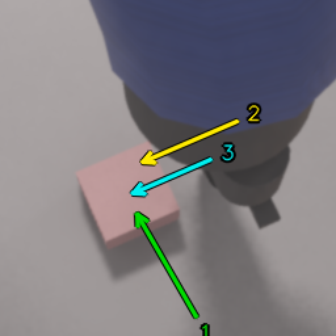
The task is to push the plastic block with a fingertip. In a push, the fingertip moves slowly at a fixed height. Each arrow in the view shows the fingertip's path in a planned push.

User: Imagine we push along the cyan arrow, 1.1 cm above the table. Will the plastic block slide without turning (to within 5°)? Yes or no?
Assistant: Yes
